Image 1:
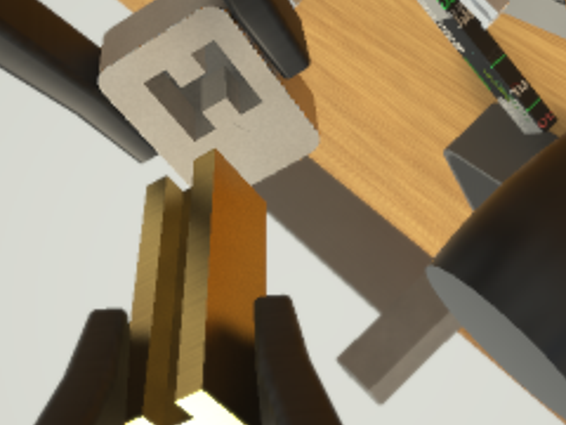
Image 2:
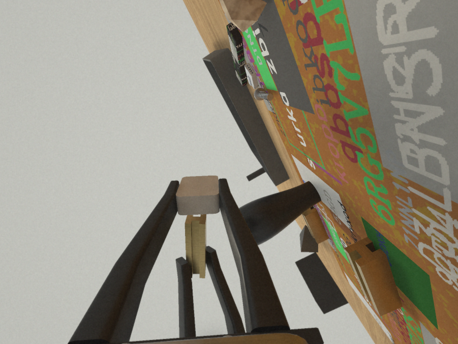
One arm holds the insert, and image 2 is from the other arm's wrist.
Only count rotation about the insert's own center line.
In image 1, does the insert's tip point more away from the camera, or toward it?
away

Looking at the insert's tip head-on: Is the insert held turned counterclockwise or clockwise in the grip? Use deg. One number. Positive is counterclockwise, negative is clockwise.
-31

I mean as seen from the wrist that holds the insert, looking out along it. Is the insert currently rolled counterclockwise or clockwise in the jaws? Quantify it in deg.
counterclockwise, 31 degrees
